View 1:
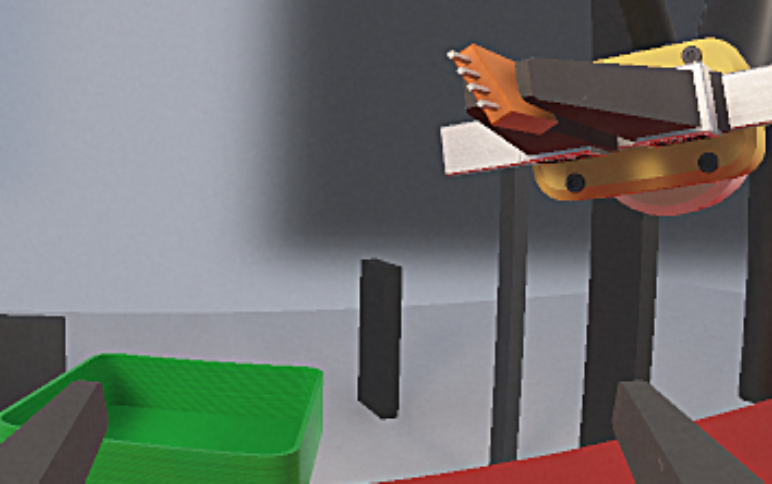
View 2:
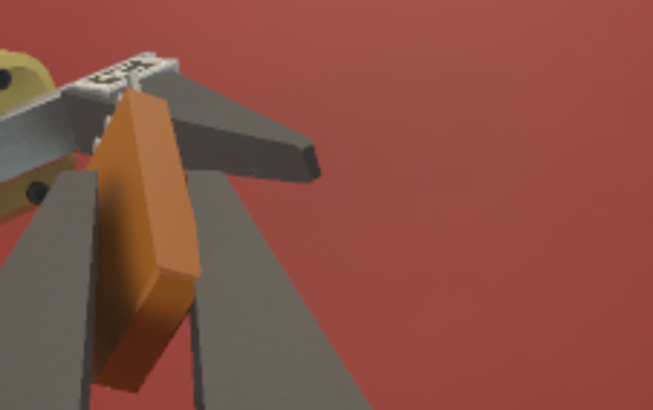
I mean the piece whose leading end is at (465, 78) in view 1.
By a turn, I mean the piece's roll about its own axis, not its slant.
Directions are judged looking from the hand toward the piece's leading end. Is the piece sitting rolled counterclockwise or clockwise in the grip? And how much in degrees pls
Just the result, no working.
Clockwise, 24°
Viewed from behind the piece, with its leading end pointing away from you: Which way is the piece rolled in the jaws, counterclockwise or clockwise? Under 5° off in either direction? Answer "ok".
Clockwise
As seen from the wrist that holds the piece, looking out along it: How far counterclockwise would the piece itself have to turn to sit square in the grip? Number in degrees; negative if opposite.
24
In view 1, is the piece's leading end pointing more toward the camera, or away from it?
Toward
